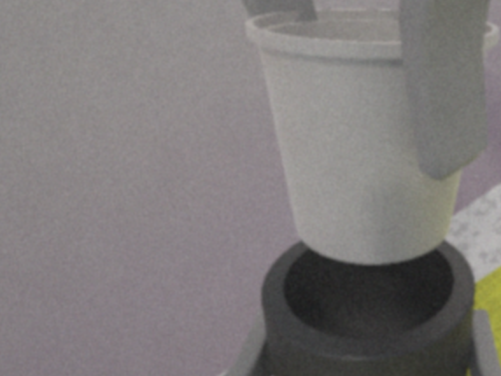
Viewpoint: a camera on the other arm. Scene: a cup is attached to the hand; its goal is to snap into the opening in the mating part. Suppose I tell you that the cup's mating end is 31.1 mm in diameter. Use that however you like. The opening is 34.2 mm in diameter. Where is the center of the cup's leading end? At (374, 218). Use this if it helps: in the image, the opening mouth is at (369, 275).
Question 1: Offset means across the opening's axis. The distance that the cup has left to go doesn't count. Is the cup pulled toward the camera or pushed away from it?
pushed

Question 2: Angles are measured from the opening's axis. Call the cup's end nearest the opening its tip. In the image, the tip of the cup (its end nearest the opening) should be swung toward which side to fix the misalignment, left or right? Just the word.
right

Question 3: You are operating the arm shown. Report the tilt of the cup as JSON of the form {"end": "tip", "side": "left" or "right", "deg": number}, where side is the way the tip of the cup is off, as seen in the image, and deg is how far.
{"end": "tip", "side": "left", "deg": 2}

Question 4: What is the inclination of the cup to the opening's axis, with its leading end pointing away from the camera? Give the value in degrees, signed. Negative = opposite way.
-1

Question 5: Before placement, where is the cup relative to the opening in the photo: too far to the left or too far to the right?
It's too far to the right.
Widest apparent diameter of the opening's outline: 171 px
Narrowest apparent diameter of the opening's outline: 108 px
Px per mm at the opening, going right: 5.0
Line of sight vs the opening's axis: 52°
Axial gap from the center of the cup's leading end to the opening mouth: 9.7 mm
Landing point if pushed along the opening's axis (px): (375, 257)
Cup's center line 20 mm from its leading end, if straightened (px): (371, 126)
